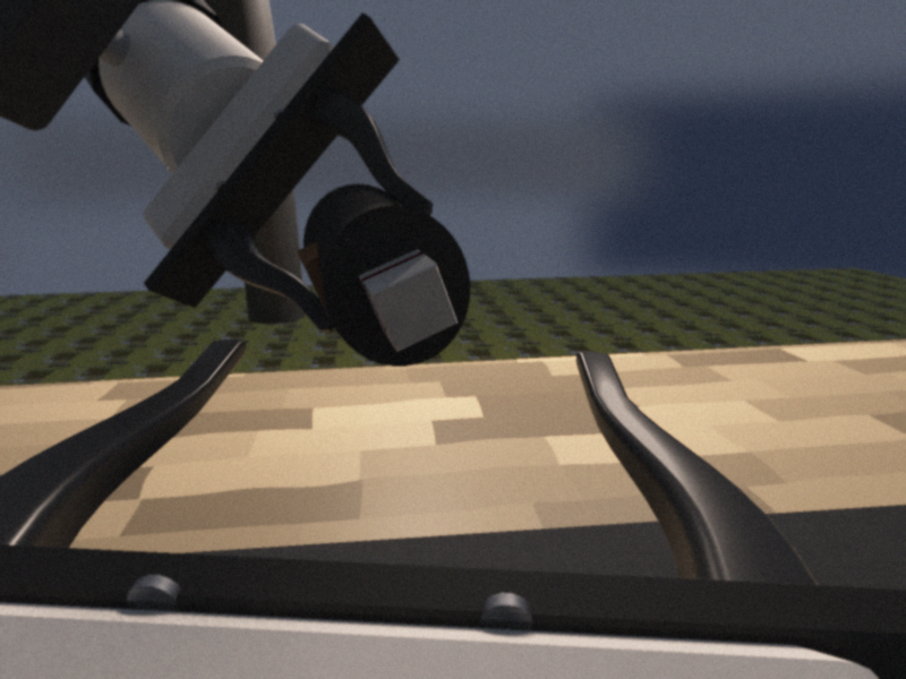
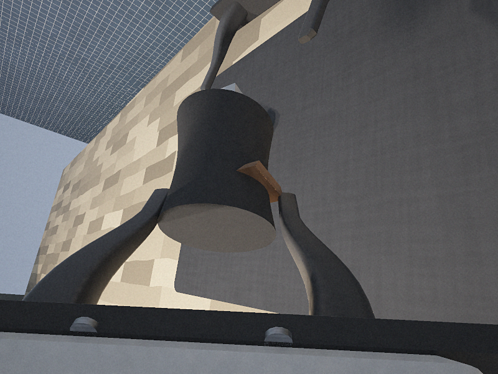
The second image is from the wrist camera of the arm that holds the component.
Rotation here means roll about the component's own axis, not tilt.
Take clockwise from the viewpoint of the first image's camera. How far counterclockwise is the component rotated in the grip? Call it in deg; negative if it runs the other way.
-27
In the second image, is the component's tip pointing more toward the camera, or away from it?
away
